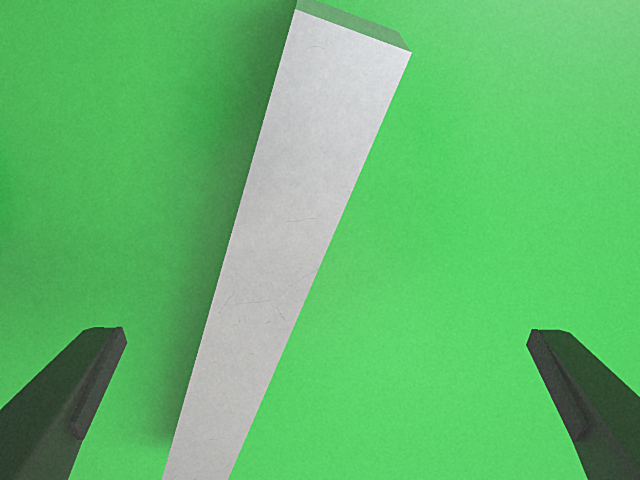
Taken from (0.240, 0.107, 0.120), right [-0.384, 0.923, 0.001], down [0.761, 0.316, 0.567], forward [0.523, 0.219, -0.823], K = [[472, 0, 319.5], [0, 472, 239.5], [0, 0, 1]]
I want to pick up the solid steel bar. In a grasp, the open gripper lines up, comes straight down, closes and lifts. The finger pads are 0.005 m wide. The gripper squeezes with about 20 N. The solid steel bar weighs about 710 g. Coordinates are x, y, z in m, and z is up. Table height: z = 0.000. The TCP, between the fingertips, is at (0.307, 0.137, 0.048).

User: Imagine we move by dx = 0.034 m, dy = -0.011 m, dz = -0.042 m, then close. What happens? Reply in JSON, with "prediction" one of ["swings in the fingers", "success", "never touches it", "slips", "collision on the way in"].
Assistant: {"prediction": "success"}
